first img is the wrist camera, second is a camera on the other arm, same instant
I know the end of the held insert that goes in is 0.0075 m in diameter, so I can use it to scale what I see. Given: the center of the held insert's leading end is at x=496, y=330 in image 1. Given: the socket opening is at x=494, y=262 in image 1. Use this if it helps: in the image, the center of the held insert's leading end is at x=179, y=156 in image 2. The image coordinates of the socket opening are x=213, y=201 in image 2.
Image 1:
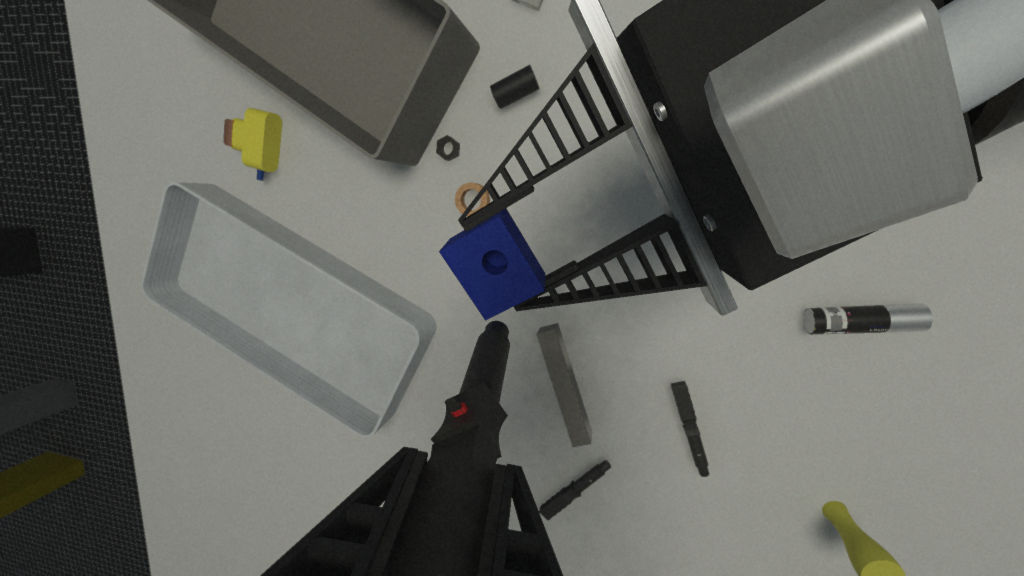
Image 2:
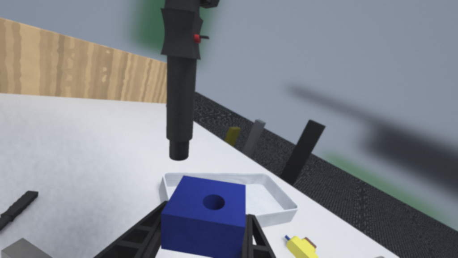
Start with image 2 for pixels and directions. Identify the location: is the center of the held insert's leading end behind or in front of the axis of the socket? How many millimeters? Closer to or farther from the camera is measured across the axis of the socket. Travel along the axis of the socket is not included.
10.7 mm behind
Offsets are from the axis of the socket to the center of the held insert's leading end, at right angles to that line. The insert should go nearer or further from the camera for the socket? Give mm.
Nearer, 10.7 mm.
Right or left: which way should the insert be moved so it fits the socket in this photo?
right
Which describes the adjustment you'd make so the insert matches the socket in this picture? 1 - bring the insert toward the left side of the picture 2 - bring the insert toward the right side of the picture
2
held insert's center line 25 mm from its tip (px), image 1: x=484, y=378
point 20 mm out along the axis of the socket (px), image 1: x=485, y=286
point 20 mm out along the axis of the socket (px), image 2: x=219, y=153
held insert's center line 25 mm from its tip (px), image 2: x=181, y=92
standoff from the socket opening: 12.5 mm
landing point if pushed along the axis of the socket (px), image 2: x=178, y=183
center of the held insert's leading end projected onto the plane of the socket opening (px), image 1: x=501, y=313
